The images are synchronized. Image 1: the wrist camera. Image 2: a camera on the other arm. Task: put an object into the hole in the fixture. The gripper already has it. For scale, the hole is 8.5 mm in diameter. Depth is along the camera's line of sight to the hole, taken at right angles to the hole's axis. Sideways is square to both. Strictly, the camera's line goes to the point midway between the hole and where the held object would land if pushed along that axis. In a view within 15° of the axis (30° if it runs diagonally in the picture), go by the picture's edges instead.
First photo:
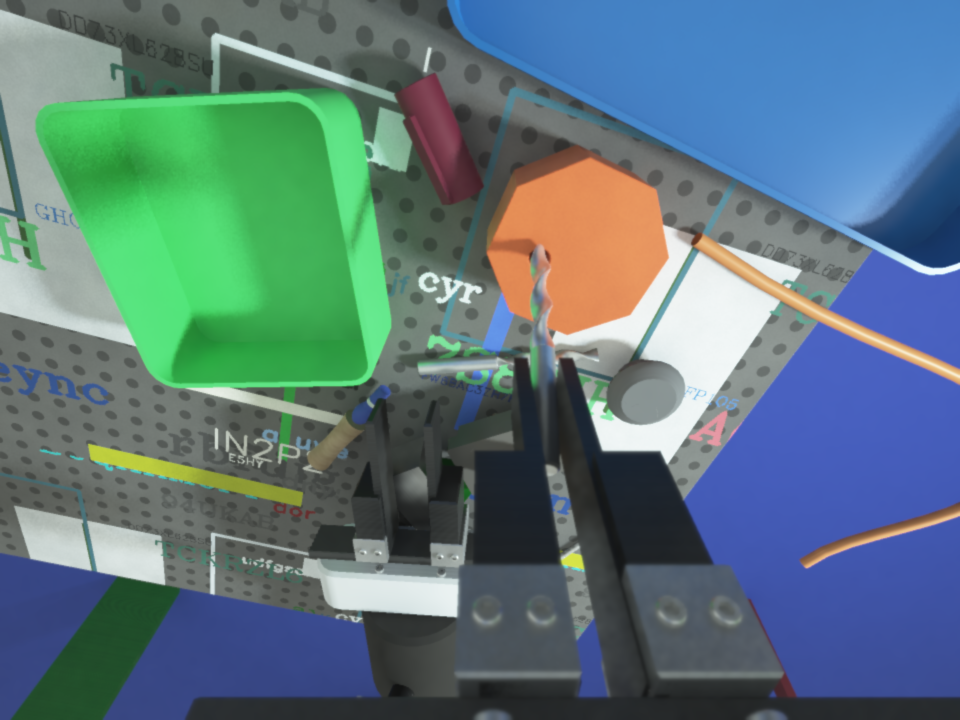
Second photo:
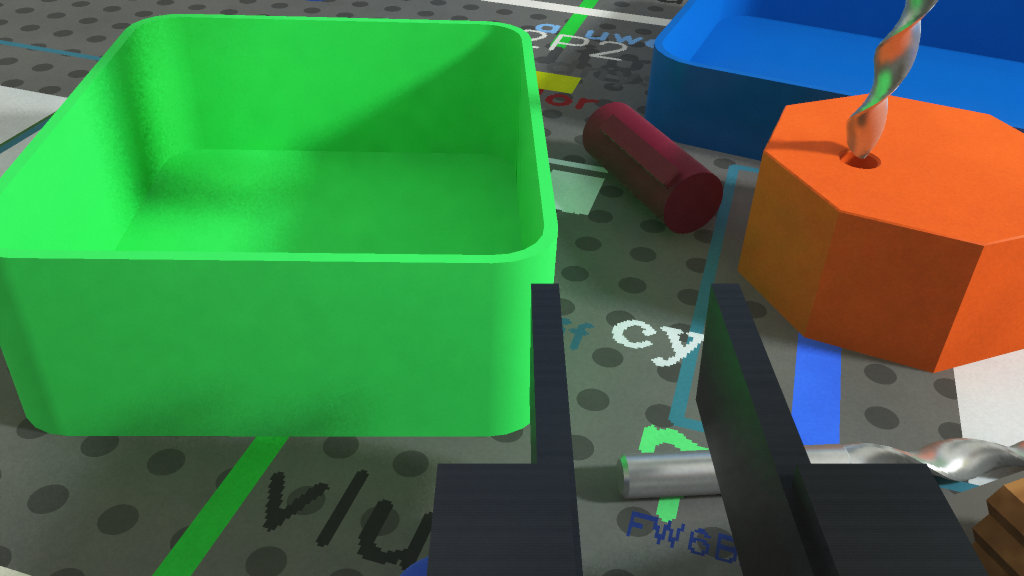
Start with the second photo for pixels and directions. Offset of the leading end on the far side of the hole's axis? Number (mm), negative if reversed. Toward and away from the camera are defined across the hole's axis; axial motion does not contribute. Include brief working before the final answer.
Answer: The second photo: leading end at (856, 146), hole at (859, 158)
The first photo: leading end at (540, 252), hole at (539, 259)
Let g be the gap along the axis, d the offset away from the second photo's camera, and s the offset to the right in the second photo
s ≈ -1.4 mm
In the second photo it looks 2.6 mm out along the axis: 0.91 g + 0.42 d = 2.6
In the first photo it looks -2.7 mm out along the axis: 0.34 g - 0.73 d + 0.59 s = -2.7
Solving: g = 1.4 mm, d = 3.2 mm
Answer: +3.2

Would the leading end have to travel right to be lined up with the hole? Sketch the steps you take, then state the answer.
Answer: Leading end at (856, 146), hole at (859, 158)
Gap along the axis ≈ 1.4 mm
Pushed straight in, it lands at (854, 151)
Its miss has a component of 6.4 px left
Scale that way ≈ 4.59 px/mm
Offset = 6.4 / 4.59 = 1.4 mm
Answer: yes

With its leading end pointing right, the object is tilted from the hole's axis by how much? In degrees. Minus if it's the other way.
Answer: -5

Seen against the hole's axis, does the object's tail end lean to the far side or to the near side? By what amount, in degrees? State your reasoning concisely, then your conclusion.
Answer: If it were straight, the object would be seen about 66° from end-on
It's seen about 48° from end-on
Its tail end leans 66 - 48 = 18° to the near side, so its leading end points to the far side
Answer: near side, 18°
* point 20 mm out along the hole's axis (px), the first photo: (543, 277)
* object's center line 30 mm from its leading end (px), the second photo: (900, 41)
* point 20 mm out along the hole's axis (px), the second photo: (883, 75)
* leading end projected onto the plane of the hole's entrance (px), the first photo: (539, 250)
